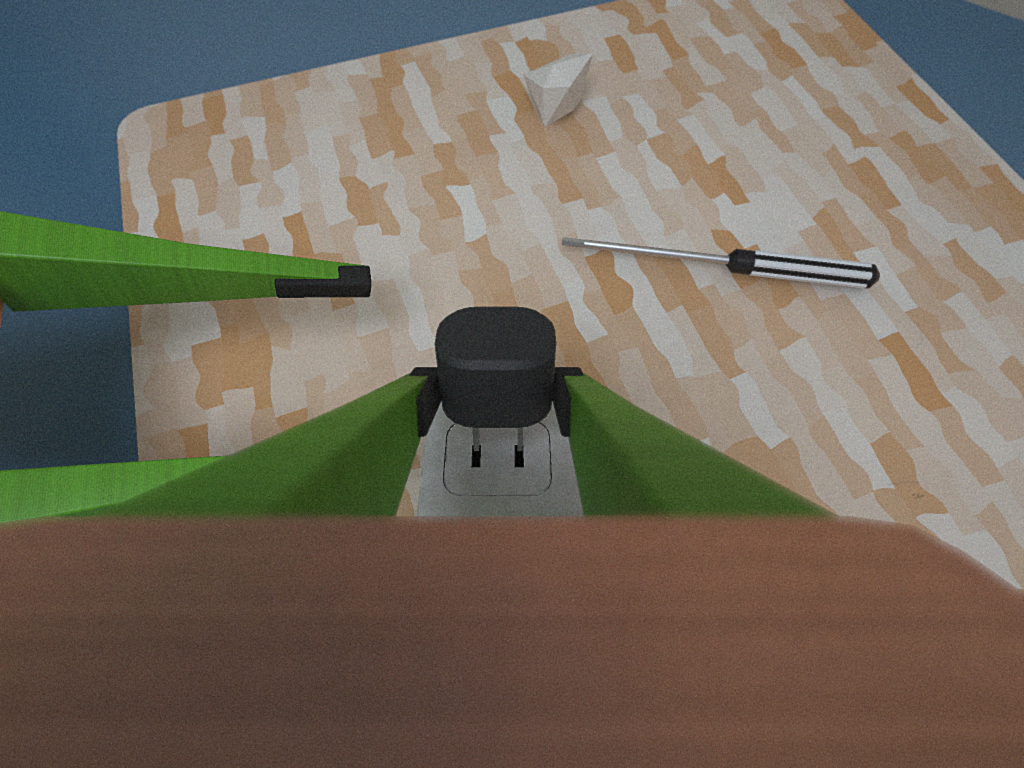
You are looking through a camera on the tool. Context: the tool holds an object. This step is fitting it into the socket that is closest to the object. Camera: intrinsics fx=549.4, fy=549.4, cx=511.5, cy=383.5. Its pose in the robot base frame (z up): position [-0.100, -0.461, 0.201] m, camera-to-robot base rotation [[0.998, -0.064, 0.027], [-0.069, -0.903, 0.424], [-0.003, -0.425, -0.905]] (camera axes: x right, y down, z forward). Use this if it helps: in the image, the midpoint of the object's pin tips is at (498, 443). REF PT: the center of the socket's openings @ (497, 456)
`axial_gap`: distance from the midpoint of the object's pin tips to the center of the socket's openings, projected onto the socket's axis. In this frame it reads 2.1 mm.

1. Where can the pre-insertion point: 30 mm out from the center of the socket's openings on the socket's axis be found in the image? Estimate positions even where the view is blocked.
(494, 399)
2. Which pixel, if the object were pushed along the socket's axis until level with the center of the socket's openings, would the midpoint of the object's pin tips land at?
(498, 446)
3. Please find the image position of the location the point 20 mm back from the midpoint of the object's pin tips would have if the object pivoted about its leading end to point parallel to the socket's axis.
(496, 406)
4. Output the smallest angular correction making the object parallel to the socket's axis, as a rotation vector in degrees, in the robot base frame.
[10, -1, 0]
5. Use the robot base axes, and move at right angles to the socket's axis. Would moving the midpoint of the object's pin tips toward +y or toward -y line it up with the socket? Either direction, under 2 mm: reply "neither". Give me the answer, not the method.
-y
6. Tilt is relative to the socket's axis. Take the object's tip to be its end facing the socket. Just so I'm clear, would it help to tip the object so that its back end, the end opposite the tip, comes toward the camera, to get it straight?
Yes
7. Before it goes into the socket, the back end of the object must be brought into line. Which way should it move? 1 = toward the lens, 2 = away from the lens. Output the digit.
1
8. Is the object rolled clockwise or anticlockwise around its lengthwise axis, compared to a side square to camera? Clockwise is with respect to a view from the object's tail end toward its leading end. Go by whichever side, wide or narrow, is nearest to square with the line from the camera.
clockwise
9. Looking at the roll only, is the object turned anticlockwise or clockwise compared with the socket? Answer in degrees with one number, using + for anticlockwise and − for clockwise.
0
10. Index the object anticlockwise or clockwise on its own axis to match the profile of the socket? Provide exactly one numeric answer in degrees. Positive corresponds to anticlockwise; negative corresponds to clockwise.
0
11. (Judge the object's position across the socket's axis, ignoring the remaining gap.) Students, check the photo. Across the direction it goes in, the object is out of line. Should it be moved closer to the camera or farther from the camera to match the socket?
Closer
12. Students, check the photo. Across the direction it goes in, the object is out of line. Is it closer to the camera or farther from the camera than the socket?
Farther
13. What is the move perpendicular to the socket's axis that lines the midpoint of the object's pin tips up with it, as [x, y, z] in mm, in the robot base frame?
[-0.4, -3.1, 0.6]
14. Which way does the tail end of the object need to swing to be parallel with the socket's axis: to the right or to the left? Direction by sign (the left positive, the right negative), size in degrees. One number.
1
